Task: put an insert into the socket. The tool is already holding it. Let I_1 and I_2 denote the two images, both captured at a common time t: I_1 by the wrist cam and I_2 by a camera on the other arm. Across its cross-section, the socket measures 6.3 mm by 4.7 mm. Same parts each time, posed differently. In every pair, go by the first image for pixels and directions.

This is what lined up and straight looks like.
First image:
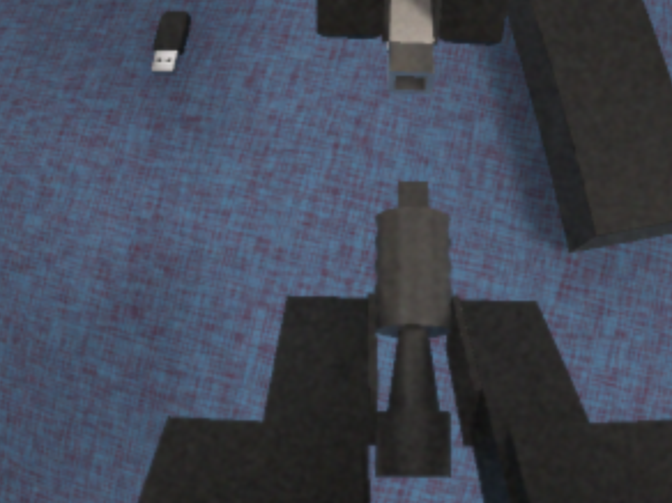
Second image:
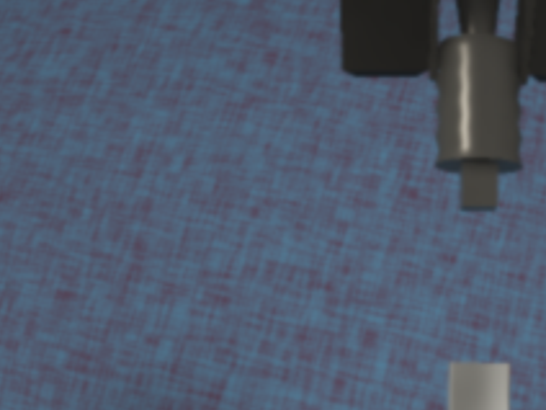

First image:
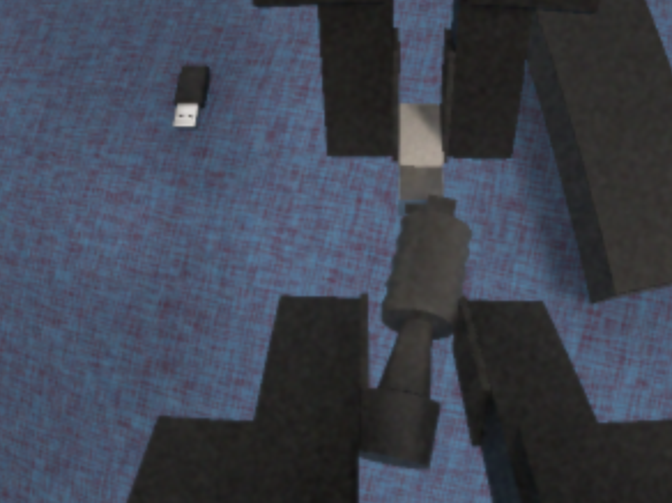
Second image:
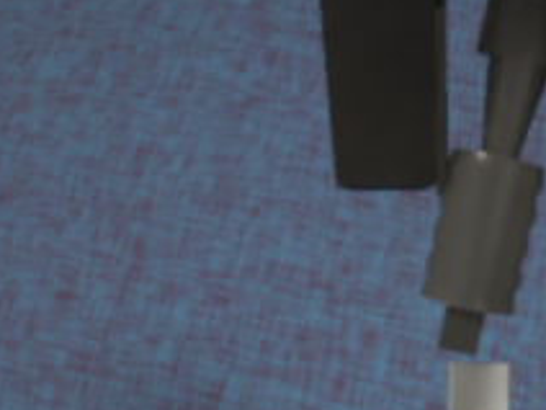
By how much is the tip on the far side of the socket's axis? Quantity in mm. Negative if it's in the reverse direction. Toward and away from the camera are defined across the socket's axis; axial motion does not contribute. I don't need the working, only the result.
-6.2
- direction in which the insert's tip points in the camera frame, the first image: [0.20, -0.82, 0.54]

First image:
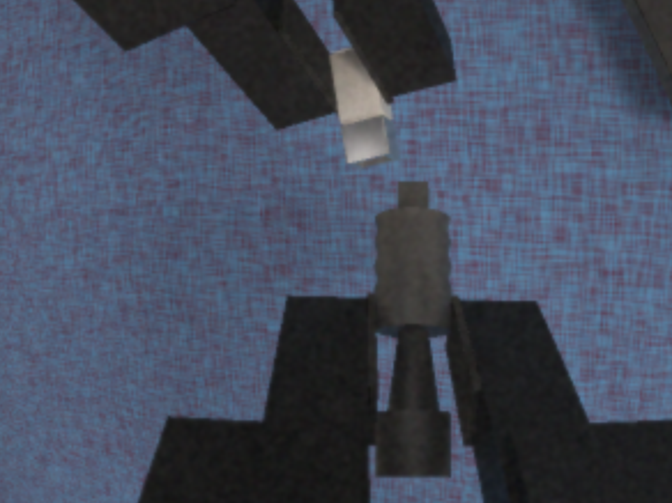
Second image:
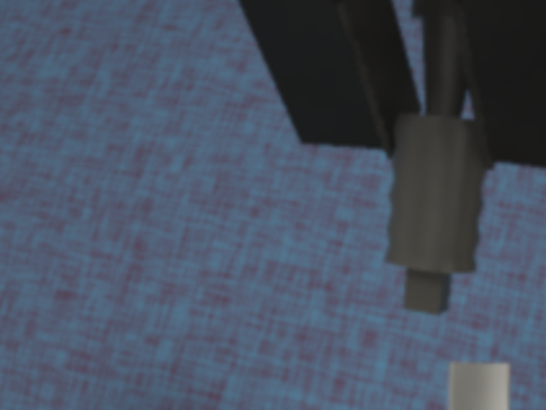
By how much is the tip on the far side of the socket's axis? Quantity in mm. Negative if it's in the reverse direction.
-7.2
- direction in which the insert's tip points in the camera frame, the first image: [0.01, -0.95, 0.32]

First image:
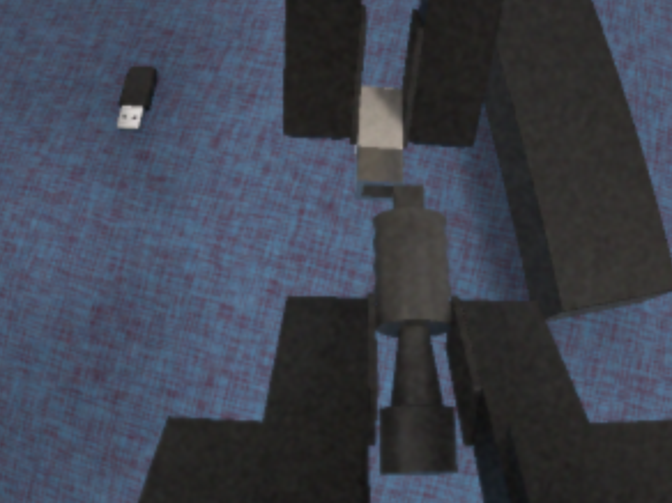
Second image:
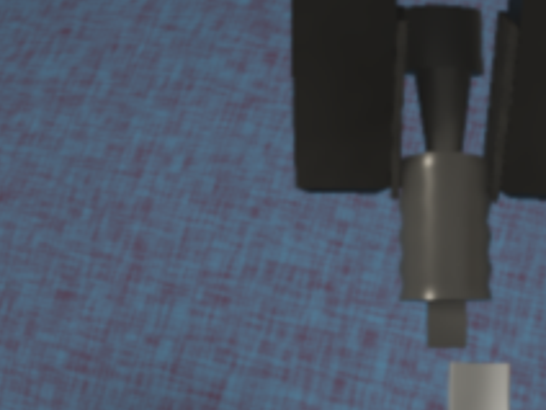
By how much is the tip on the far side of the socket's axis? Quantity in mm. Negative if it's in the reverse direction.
-4.1
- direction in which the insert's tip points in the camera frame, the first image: [-0.02, -0.91, 0.41]

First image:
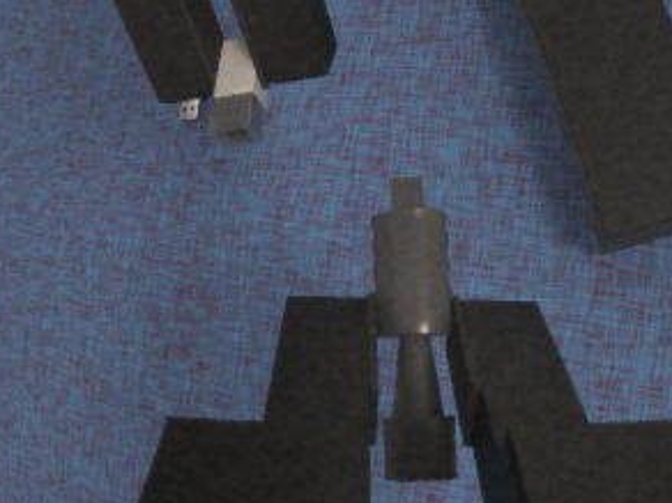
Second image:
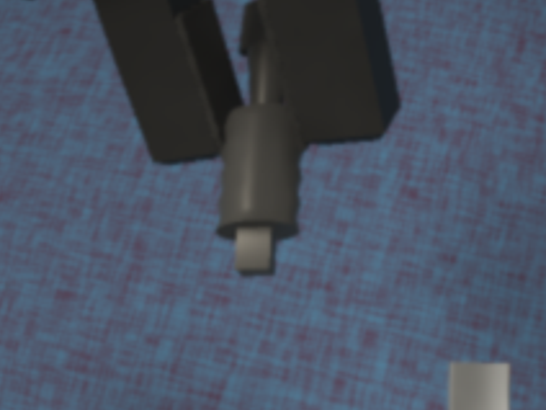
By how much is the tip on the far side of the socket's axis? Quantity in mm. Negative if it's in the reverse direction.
-10.7
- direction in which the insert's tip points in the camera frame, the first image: [-0.04, -0.99, 0.16]
